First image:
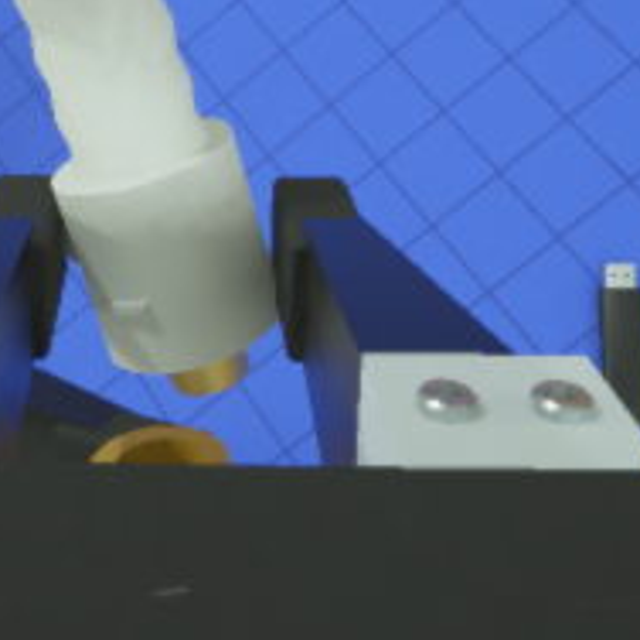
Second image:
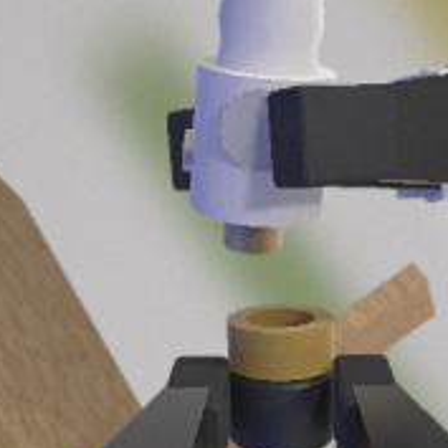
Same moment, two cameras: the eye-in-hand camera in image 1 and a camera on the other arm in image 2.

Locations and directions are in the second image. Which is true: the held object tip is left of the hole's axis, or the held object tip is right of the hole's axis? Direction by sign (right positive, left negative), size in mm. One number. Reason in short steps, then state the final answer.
Tip at (251, 244), hole at (280, 317)
Gap along the axis ≈ 12.1 mm
Pushed straight in, it lands at (253, 308)
Its miss has a component of 27.3 px left
Scale that way ≈ 5.49 px/mm
Offset = 27.3 / 5.49 = 5.0 mm
Final answer: -5.0
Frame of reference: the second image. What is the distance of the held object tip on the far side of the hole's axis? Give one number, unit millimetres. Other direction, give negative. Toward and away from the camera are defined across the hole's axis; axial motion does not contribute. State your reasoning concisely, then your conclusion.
The second image: tip at (251, 244), hole at (280, 317)
The first image: tip at (211, 374), hole at (159, 464)
Let g be the gap along the axis, d the offset away from the second image's camera, and s the offset to the right in the second image
s ≈ -5.0 mm
In the second image it looks 13.4 mm out along the axis: 0.96 g + 0.27 d = 13.4
In the first image it looks 8.2 mm across the axis (right is positive): 0.81 d - 0.58 s = 8.2
Solving: g = 12.1 mm, d = 6.5 mm
Final answer: 6.5
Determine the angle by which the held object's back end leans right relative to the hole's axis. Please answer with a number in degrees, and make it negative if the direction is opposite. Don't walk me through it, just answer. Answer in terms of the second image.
6
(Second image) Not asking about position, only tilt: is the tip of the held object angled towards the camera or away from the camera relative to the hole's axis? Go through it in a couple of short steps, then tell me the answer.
If it were straight, the held object would be seen about 79° from end-on
It's seen about 70° from end-on
Its back end leans 79 - 70 = 9° towards the camera, so its tip points away from the camera
Final answer: Away
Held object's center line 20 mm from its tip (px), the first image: (167, 237)
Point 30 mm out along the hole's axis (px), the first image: (134, 255)
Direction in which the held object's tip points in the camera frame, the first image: [0.29, 0.92, 0.25]
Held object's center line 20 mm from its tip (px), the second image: (261, 135)
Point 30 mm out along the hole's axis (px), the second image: (278, 147)
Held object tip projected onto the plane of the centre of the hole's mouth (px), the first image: (219, 455)
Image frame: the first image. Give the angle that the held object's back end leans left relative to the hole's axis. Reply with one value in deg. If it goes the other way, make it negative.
11
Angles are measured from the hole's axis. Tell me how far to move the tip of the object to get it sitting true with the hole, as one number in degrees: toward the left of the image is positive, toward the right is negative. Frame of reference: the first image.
11°
